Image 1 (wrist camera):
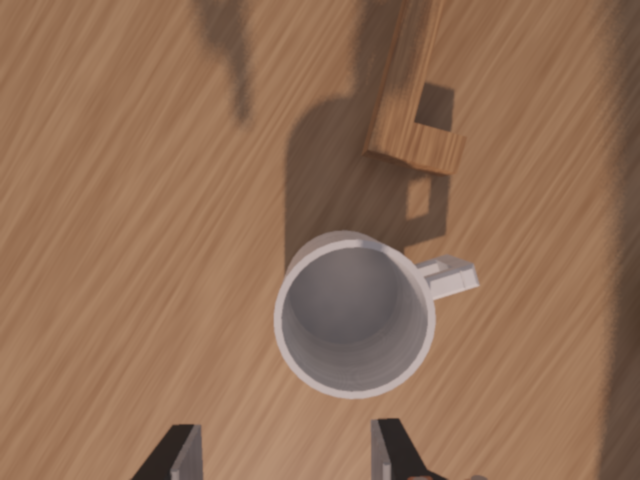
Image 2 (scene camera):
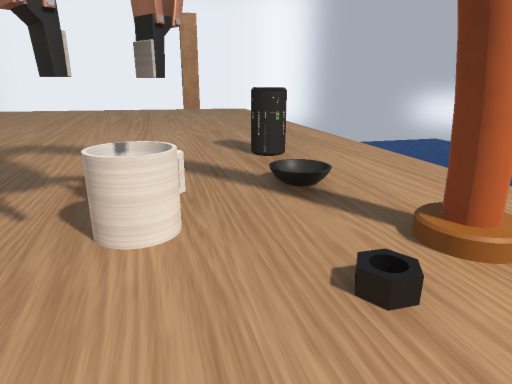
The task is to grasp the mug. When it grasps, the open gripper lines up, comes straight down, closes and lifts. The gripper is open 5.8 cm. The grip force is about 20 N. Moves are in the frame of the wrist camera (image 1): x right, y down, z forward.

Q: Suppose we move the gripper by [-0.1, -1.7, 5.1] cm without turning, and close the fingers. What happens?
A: The fingers miss it, and close on air.

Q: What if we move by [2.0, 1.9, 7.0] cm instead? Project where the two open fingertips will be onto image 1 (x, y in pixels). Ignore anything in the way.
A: [280, 424] and [393, 421]

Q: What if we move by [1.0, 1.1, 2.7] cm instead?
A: [245, 451] and [387, 446]

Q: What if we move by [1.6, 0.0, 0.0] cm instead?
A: [250, 456] and [418, 451]

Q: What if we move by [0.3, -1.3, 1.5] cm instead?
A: [221, 402] and [373, 398]

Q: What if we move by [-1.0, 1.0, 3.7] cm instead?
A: [203, 437] and [337, 433]

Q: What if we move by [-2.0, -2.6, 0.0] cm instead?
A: [144, 382] and [313, 378]
